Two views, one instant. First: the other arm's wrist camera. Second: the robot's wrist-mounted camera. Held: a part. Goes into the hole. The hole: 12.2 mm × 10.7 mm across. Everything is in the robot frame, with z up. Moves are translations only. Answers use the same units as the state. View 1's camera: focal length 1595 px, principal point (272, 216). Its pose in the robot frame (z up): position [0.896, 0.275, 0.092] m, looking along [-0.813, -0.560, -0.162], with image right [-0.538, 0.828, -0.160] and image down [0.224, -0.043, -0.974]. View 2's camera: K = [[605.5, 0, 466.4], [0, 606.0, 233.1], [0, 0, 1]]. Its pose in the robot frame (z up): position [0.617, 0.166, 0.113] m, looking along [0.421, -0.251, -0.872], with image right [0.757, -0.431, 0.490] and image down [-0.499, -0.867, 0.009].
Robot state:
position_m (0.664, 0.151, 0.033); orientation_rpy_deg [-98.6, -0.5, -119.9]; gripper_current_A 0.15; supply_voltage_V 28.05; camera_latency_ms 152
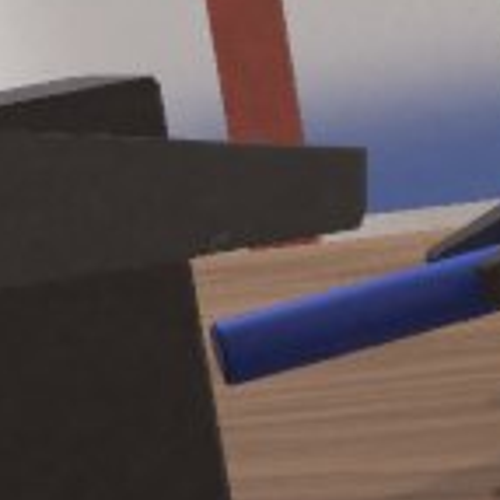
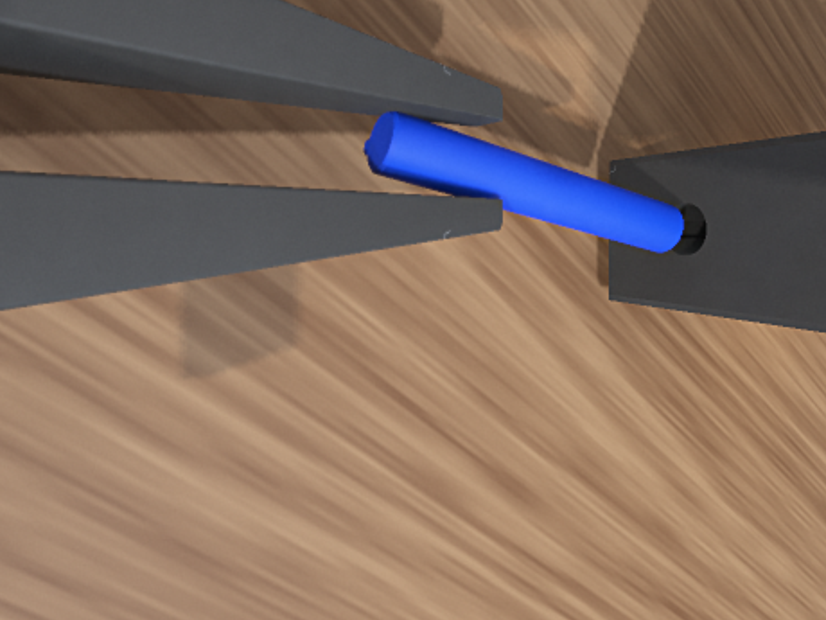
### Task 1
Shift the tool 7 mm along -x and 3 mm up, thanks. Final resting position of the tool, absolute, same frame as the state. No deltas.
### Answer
(0.657, 0.151, 0.036)
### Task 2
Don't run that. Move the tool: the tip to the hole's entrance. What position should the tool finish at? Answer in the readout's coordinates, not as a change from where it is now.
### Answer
(0.671, 0.147, 0.031)
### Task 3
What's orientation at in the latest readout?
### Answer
[-98.6, -0.5, -119.9]
